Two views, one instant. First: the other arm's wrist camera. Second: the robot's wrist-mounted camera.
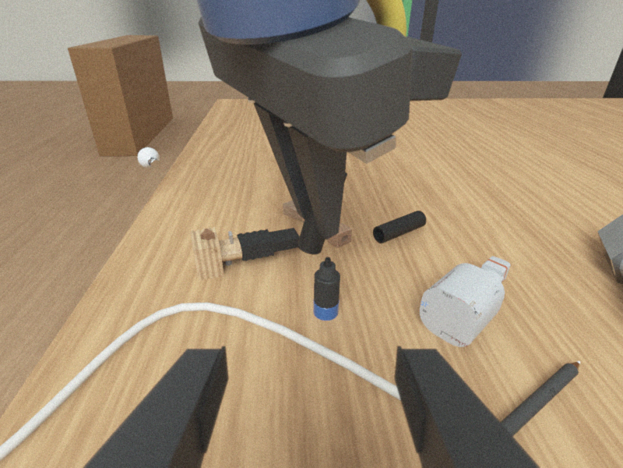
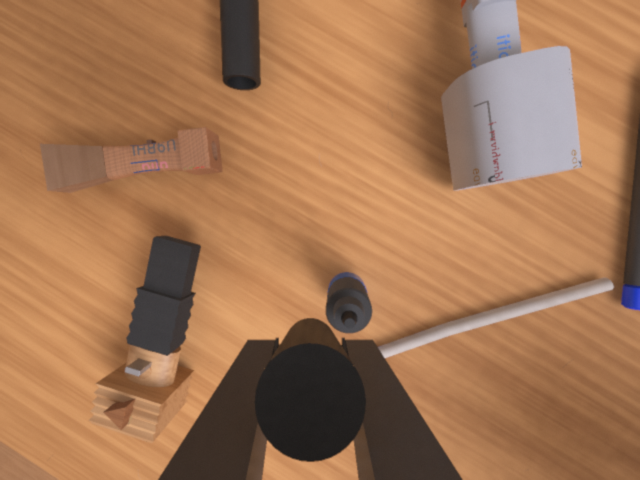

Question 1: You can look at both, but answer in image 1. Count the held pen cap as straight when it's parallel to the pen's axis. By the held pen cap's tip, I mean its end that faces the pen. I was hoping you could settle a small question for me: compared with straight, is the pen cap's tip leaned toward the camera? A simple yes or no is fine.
Yes

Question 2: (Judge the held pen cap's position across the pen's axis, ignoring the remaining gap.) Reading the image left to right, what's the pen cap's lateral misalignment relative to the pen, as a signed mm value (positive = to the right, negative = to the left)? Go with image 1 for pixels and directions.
-12.0 mm

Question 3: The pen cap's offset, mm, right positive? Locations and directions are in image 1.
-12.0 mm

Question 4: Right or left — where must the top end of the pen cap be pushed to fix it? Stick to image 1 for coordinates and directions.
It must be pushed to the left.

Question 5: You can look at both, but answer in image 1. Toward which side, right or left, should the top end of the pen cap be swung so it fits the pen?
left

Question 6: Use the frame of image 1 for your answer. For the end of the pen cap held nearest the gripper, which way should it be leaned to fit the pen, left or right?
left

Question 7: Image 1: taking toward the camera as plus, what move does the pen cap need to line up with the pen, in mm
+6.5 mm

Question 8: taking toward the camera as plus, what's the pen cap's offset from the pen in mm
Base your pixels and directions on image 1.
-6.5 mm

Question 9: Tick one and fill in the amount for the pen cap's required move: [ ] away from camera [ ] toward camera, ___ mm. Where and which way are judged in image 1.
Toward camera, 6.5 mm
